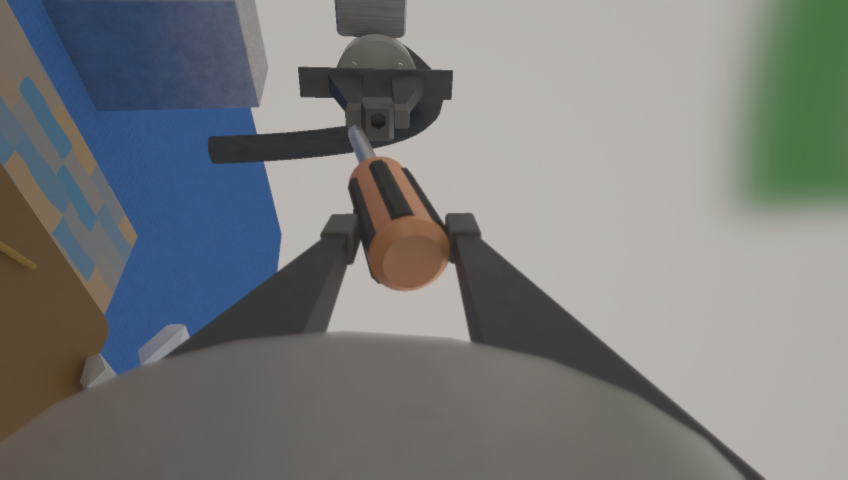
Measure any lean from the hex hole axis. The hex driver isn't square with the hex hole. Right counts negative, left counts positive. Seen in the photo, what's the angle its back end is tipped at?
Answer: -9°

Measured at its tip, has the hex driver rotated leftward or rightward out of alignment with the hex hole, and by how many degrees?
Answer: Leftward, 9°

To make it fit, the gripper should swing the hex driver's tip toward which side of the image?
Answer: Right

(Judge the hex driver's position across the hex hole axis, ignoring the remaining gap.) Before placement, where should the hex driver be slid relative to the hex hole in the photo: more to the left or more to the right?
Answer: It should be slid more to the right.

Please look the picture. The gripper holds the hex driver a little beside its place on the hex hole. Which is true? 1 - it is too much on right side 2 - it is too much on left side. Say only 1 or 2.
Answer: 2
